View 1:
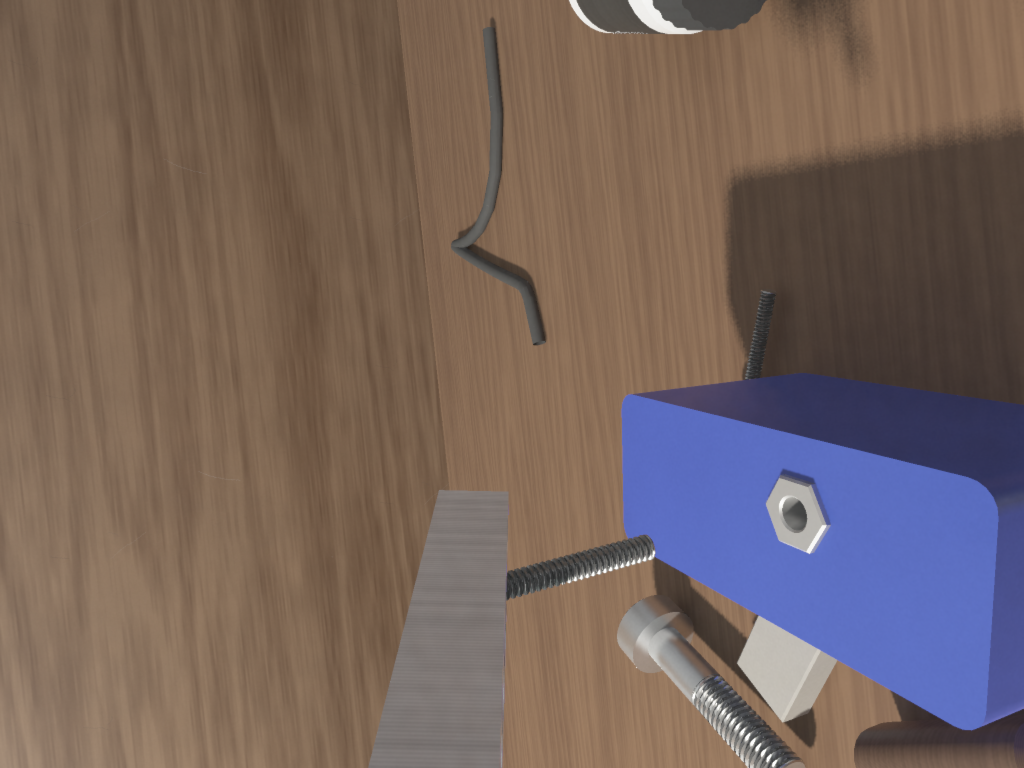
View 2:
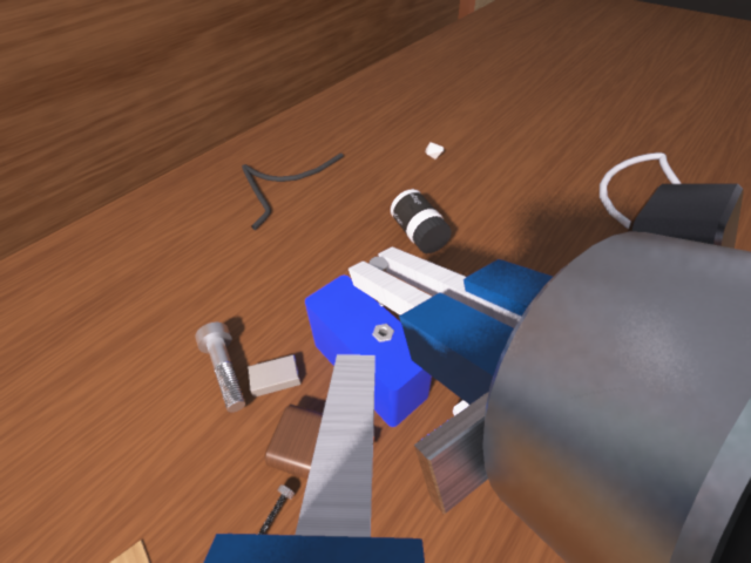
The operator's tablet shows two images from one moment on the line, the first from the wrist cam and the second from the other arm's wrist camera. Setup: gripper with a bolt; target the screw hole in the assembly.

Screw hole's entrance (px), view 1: (792, 514)
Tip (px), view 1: (648, 546)
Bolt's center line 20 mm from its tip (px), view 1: (529, 579)
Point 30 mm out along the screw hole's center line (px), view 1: (640, 548)
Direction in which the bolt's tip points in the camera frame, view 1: [0.91, -0.15, 0.38]
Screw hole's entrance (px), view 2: (383, 331)
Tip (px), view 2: (382, 303)
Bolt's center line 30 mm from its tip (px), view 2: (378, 267)
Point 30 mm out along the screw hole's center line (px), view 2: (382, 301)
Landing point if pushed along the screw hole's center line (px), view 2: (382, 331)
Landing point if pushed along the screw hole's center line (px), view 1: (792, 514)

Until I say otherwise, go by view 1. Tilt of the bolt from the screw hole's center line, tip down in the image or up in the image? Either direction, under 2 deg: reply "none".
Up

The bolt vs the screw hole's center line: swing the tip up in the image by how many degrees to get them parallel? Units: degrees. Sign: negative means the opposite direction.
-2.4

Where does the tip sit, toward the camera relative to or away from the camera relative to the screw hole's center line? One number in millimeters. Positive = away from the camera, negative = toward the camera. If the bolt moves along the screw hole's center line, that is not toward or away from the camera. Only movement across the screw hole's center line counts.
+0.2

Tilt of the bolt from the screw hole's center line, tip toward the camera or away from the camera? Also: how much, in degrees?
Toward, 2.0 deg

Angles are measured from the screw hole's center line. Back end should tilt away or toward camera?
toward
